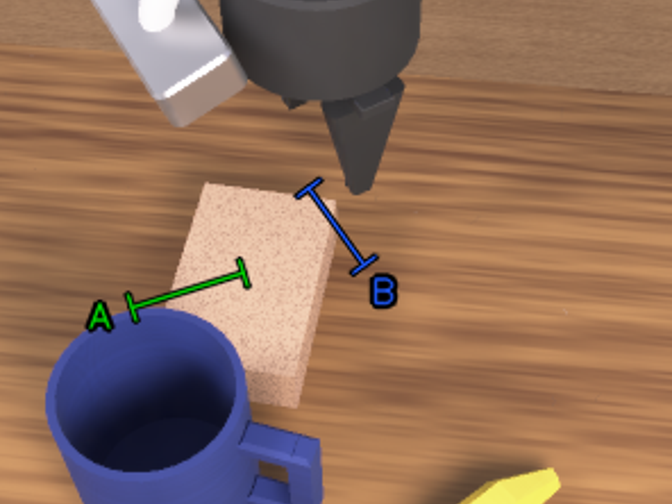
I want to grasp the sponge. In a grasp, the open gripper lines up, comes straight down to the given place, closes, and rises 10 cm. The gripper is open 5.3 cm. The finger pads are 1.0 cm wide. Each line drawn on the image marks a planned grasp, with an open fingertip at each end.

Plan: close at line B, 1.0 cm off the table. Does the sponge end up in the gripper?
No
